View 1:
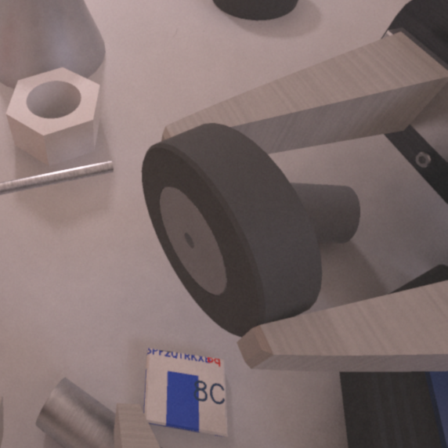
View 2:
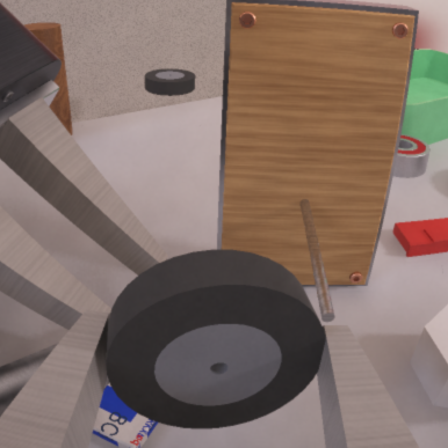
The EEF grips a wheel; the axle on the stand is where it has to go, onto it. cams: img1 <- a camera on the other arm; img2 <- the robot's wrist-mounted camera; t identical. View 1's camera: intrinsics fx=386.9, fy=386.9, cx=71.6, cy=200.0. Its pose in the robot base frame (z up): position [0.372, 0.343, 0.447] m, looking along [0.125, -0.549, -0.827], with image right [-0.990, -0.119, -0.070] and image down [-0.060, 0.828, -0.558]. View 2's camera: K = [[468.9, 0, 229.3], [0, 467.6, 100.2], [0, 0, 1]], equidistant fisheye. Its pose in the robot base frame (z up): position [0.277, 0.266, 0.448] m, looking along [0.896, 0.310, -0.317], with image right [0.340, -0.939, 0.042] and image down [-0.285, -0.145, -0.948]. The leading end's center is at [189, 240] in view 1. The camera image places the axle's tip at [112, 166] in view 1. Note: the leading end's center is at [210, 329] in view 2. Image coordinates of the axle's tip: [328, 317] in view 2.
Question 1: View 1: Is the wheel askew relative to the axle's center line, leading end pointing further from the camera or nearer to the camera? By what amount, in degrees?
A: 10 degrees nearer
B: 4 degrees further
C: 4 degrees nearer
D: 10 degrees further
C

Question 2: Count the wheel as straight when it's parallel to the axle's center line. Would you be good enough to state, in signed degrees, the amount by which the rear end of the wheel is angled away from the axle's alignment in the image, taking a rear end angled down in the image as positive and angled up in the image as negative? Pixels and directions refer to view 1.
-11°

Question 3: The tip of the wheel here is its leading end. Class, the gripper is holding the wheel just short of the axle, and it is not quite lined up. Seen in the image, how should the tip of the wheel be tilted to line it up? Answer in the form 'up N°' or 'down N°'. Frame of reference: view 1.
up 11°

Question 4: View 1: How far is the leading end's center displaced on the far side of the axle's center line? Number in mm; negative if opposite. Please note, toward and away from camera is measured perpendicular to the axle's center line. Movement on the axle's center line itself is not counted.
-22
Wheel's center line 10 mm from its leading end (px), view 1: [224, 224]
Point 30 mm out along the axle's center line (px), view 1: [207, 147]
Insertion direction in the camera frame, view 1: [-0.98, 0.20, -0.05]
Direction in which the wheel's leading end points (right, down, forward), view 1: [-0.92, 0.38, -0.12]
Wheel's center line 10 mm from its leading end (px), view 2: [216, 357]
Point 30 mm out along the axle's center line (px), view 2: [344, 403]
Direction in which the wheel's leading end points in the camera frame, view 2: [-0.17, -0.27, 0.95]
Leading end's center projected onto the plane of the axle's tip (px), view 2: [213, 299]
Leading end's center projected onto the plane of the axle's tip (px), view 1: [145, 249]

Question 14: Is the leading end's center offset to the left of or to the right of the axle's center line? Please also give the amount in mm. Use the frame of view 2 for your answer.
31 mm left

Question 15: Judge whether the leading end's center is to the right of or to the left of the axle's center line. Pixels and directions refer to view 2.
Left
